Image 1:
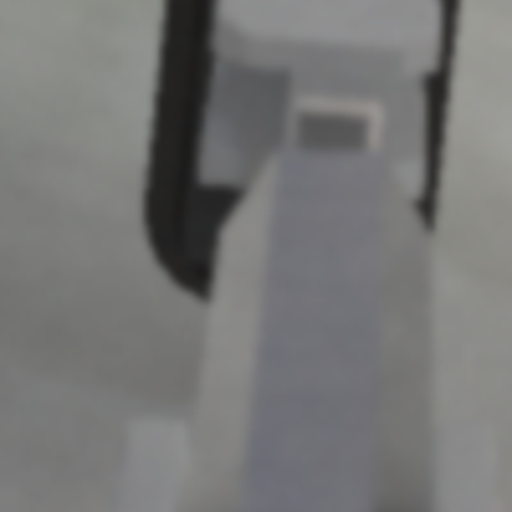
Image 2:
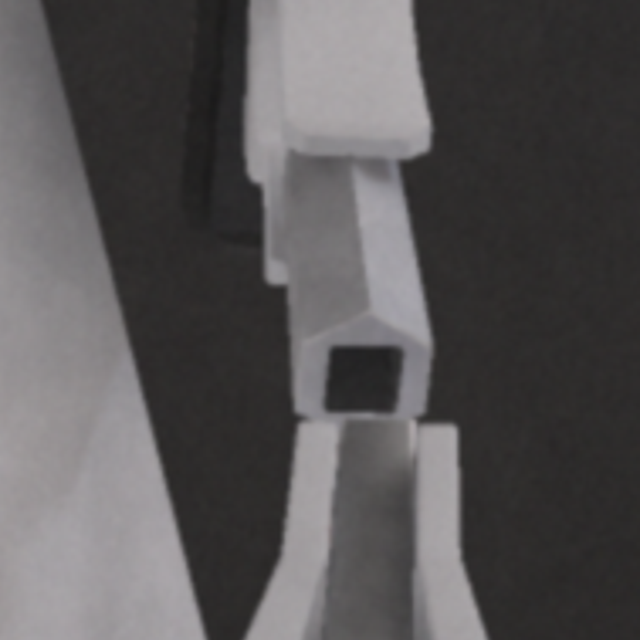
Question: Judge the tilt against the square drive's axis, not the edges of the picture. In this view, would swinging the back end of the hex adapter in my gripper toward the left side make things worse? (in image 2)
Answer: Yes

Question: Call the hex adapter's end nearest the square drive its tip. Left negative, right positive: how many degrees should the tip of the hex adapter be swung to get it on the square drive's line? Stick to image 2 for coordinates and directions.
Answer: -6°

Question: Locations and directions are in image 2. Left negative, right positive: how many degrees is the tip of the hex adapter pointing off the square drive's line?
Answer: 6°

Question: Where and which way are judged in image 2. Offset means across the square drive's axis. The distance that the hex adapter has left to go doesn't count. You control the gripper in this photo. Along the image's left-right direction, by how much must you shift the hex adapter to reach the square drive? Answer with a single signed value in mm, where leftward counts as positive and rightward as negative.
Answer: -1 mm

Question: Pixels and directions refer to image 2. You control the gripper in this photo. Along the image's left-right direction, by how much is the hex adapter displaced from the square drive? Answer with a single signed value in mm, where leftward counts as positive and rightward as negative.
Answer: +1 mm
